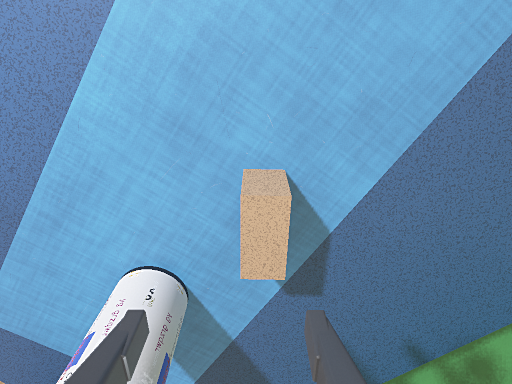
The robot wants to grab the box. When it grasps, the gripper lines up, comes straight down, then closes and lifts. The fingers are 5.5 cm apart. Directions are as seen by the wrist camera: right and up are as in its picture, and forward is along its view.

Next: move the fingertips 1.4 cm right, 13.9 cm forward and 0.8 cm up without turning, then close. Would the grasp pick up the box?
Yes.
